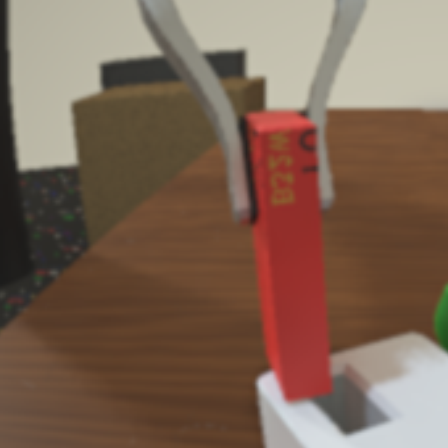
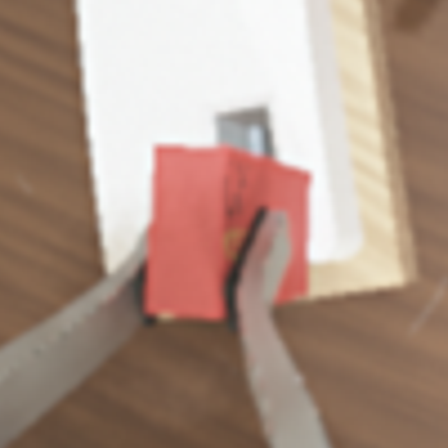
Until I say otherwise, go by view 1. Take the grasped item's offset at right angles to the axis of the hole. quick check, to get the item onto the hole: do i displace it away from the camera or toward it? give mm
toward the camera, 10.8 mm
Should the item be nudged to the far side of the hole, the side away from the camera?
No
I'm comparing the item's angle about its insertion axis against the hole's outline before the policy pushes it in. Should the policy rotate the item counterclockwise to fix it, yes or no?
Yes.
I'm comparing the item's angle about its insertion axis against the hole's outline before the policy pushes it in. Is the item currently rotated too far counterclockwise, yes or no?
No.
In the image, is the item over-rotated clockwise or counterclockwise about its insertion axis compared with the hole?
clockwise
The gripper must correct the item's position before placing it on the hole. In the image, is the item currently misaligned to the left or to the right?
To the left
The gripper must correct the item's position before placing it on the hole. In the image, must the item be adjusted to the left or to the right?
To the right
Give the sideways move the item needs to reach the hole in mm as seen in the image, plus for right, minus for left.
+11.6 mm
